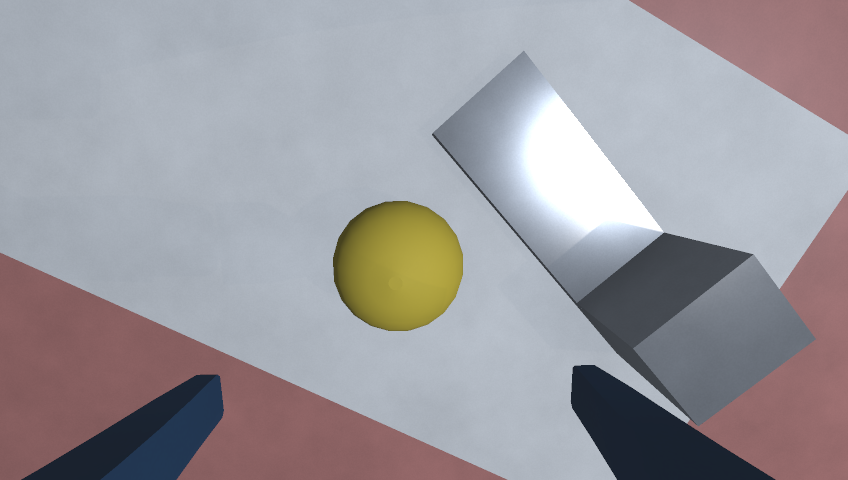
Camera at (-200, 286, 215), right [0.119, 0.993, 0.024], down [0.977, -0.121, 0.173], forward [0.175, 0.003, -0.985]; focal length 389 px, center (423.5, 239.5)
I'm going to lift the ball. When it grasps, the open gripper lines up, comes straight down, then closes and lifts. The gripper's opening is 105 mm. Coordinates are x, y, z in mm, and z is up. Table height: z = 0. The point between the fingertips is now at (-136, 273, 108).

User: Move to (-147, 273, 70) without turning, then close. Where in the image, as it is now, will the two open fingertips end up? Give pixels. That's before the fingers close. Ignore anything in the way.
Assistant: (263, 313) and (532, 307)

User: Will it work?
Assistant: No.

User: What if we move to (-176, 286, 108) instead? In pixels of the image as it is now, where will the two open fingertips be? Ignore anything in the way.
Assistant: (239, 257) and (611, 251)

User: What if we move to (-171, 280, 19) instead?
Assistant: (306, 231) and (512, 227)
